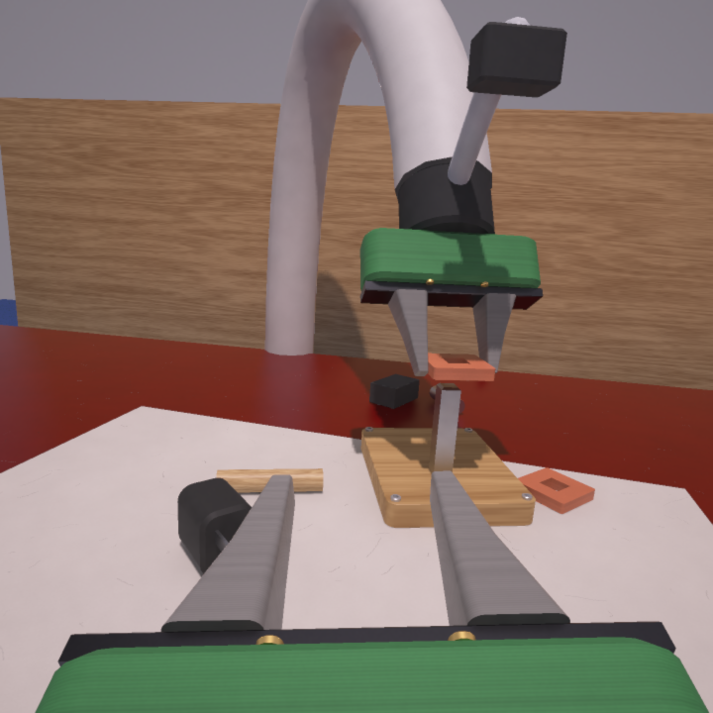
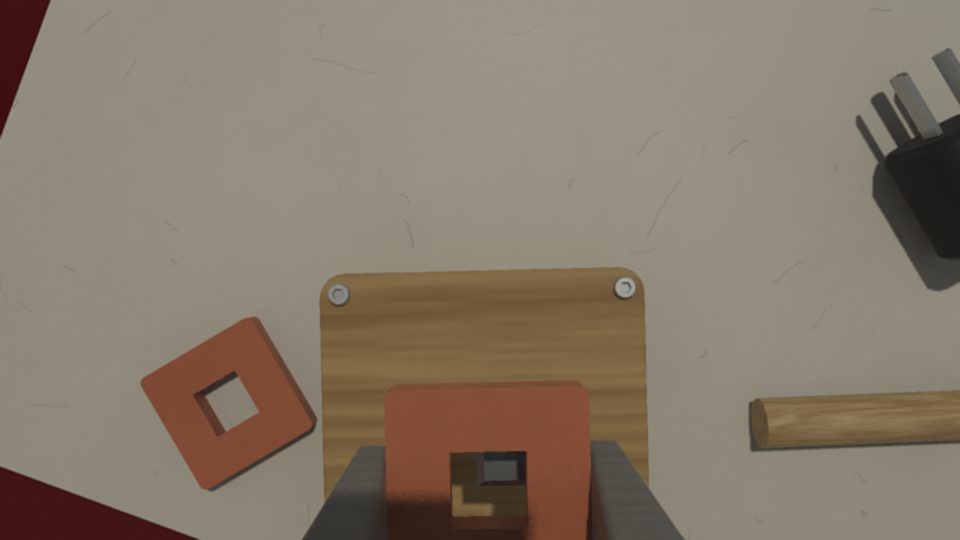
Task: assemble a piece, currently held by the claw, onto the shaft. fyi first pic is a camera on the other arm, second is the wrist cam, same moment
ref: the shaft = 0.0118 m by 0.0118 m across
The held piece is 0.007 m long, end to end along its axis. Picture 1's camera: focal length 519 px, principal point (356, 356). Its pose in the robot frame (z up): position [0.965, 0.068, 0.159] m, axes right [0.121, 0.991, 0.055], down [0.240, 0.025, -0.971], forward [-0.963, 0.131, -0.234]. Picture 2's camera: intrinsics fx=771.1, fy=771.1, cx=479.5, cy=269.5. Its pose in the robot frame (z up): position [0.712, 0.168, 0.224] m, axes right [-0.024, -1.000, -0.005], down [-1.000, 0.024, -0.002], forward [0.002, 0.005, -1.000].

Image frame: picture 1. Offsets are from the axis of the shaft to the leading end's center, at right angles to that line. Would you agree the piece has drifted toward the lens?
No
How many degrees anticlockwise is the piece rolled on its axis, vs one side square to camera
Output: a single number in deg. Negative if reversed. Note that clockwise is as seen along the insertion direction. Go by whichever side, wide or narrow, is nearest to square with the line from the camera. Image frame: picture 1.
19
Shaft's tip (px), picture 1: (448, 385)
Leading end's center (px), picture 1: (454, 372)
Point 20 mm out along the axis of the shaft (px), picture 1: (452, 352)
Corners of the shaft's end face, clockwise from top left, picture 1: (439, 382), (453, 383), (458, 387), (443, 387)
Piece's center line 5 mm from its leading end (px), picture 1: (455, 364)
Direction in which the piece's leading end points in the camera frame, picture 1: [-0.05, 0.97, 0.23]
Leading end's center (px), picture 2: (488, 479)
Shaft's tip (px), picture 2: (506, 457)
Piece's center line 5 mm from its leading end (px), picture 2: (488, 486)
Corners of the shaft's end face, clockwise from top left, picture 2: (483, 435), (528, 434), (529, 479), (484, 480)
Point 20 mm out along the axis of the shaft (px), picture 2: (509, 486)
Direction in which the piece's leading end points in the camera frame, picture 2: [0.00, 0.00, 1.00]
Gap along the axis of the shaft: 7.5 mm
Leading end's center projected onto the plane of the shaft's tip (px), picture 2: (488, 468)
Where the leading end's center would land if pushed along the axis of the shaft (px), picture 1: (453, 384)
